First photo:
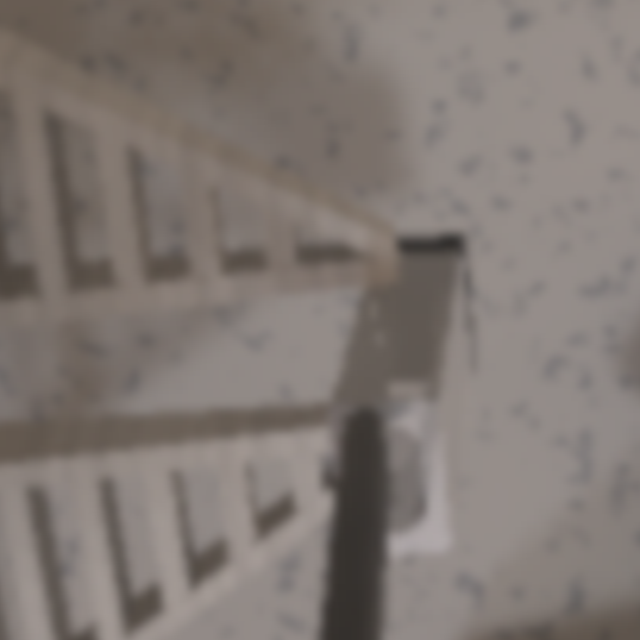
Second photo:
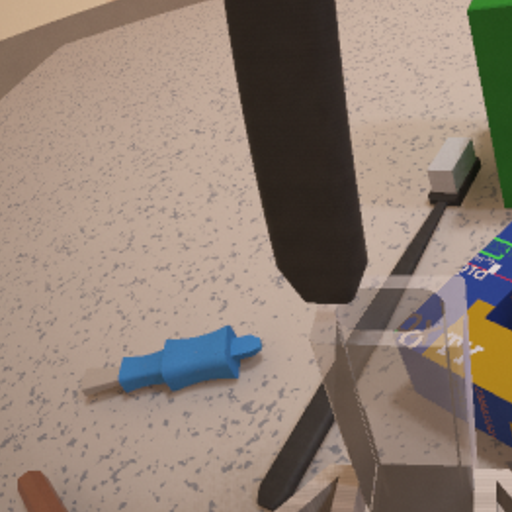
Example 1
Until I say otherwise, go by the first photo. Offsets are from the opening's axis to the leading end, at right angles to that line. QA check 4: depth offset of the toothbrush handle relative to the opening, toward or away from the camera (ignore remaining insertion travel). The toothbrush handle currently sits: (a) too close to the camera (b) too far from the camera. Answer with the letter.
a
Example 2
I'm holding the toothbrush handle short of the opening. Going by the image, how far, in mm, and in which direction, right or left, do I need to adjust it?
2 mm, right
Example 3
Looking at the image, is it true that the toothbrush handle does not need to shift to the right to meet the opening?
No
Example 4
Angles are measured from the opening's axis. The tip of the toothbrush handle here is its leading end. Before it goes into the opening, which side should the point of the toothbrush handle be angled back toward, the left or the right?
It should be angled back toward the right.
